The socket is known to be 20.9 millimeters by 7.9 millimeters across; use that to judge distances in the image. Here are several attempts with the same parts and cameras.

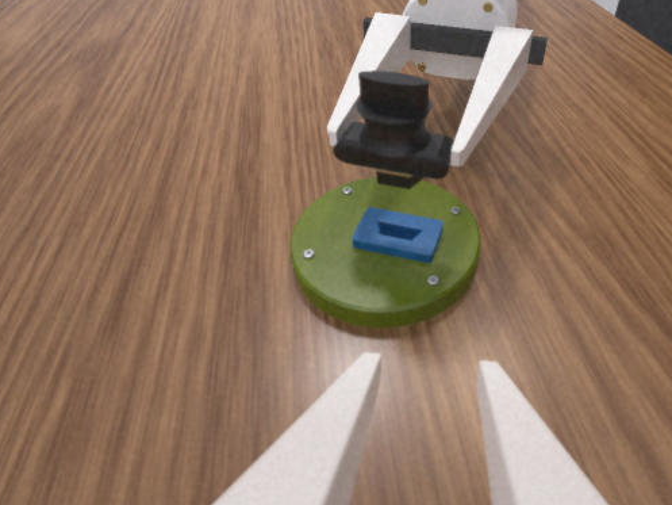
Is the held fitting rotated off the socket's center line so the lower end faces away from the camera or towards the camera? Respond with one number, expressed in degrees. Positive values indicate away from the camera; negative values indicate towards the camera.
0

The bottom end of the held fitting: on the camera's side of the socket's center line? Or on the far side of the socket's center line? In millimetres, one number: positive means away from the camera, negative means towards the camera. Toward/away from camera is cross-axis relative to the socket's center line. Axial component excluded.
-0.1

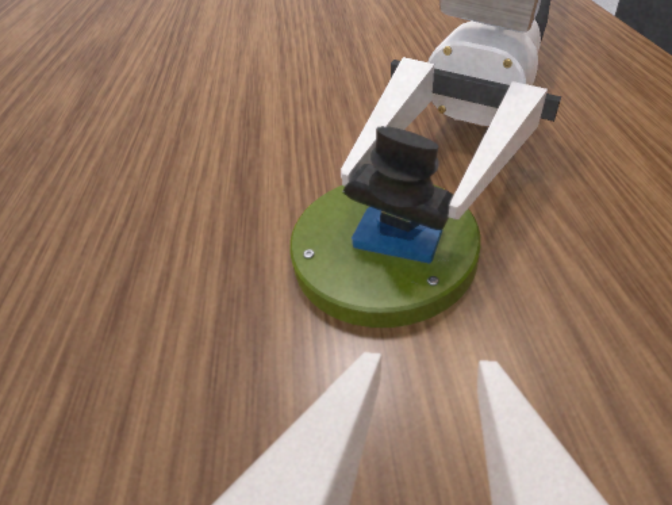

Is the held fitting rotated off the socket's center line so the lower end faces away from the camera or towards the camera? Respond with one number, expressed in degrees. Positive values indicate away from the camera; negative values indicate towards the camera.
2

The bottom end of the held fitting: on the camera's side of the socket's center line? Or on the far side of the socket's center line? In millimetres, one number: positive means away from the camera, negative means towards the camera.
0.2

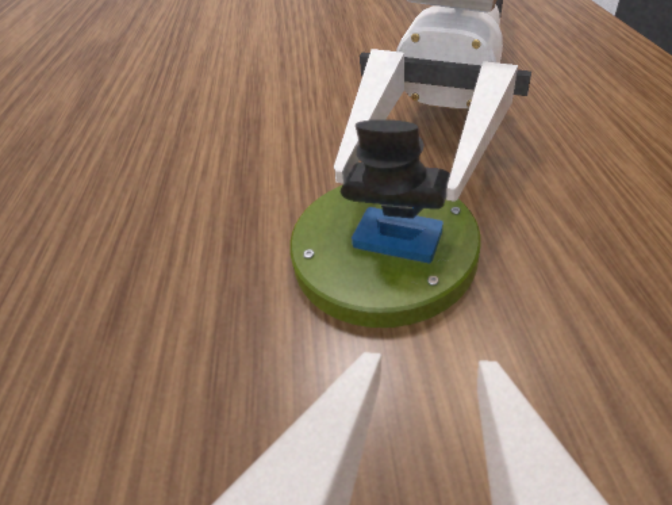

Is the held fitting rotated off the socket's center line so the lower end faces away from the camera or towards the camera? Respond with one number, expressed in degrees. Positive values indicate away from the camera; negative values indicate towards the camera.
1

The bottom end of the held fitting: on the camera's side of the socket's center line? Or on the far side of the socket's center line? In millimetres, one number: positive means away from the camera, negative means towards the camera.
4.7

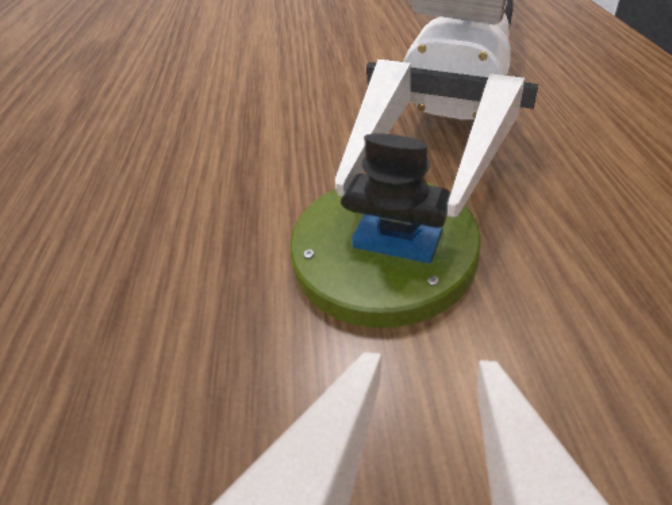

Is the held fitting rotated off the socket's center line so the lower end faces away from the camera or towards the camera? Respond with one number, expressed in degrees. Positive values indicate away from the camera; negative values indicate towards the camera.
0

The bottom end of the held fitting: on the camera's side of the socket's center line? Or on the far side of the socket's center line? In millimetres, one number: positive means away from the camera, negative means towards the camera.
0.0

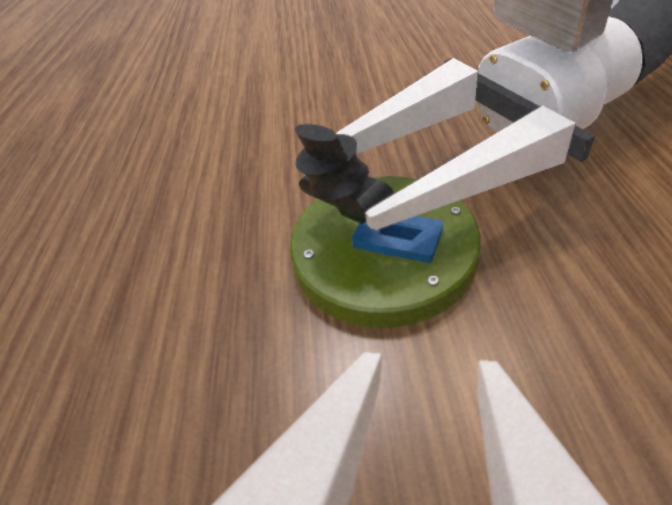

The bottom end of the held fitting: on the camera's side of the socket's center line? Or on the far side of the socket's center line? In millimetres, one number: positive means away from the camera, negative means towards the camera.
6.7

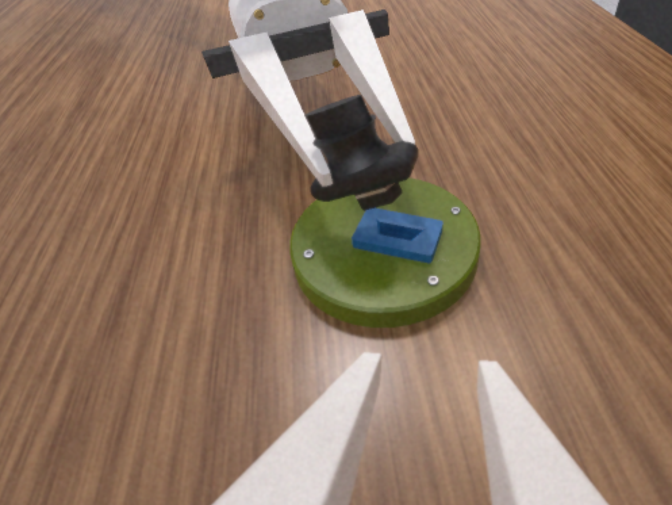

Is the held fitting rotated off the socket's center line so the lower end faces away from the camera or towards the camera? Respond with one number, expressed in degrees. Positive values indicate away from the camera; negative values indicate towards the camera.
-15

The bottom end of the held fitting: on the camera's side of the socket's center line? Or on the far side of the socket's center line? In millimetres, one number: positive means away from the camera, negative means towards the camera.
0.7

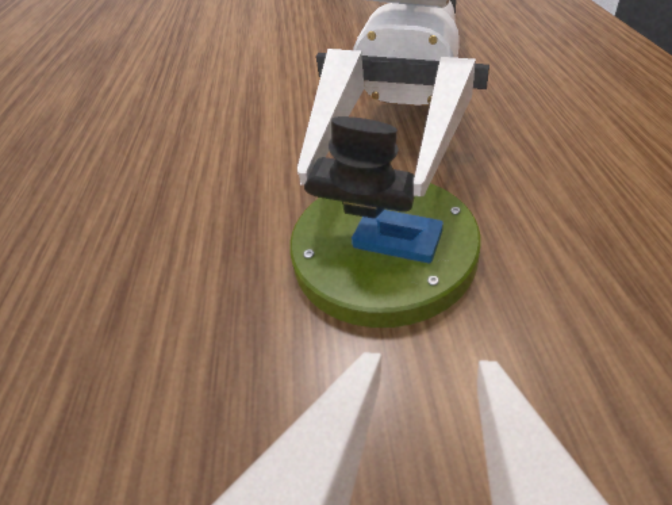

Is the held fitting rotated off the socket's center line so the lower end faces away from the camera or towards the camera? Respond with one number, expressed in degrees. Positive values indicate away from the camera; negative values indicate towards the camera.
3

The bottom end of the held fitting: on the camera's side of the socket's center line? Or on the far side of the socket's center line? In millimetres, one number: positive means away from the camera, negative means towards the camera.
5.5

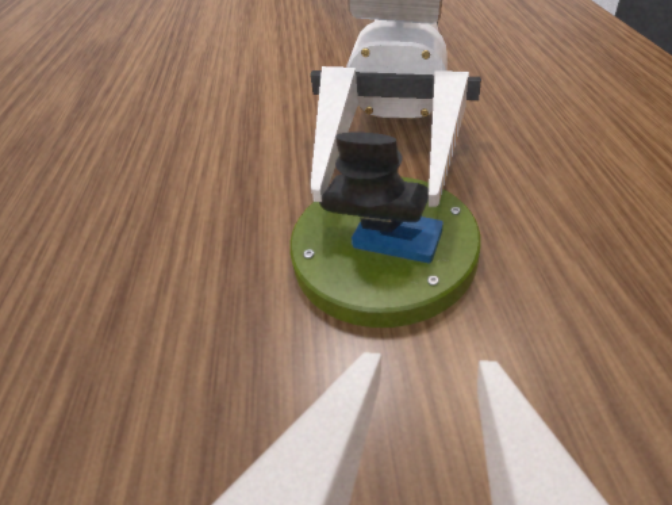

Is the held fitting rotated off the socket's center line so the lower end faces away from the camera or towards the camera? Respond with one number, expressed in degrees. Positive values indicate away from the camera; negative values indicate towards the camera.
-3

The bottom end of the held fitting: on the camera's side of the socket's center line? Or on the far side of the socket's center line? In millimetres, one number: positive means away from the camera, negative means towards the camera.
2.5
